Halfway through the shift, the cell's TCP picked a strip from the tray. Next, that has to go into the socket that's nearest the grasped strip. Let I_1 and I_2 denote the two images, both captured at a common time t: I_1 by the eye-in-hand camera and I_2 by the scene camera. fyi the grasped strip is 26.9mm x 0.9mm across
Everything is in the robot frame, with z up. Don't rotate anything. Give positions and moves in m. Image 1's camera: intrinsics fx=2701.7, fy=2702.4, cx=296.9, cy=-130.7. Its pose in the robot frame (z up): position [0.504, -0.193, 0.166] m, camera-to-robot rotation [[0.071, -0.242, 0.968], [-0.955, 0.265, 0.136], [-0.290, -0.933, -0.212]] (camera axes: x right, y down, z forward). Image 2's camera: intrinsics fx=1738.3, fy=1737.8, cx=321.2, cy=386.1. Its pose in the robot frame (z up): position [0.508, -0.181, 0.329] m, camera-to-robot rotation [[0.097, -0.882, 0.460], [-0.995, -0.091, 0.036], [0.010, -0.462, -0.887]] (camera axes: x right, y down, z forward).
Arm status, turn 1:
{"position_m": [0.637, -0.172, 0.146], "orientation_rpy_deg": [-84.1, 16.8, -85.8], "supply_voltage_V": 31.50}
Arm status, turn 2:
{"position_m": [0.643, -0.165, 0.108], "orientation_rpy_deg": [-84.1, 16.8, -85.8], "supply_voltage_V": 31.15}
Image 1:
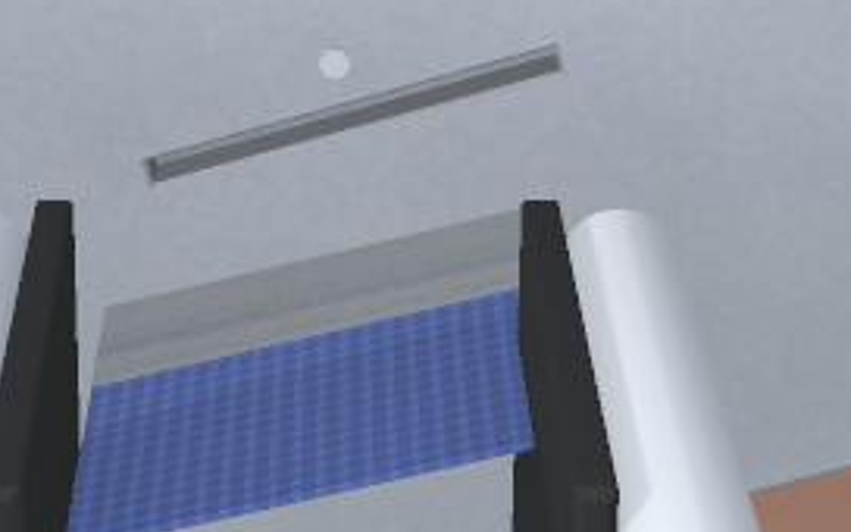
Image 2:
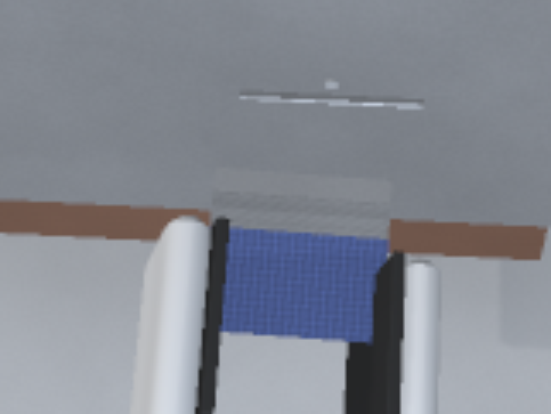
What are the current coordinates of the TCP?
[0.643, -0.165, 0.108]
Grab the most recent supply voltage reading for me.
31.15 V
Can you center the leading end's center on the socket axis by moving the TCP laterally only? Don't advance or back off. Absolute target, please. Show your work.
Now at [0.643, -0.165, 0.108]
Move by [0.000, -0.004, 0.005]
x: 0.643 + 0.000 = 0.643
y: -0.165 - 0.004 = -0.169
z: 0.108 + 0.005 = 0.113
Final answer: [0.643, -0.169, 0.113]
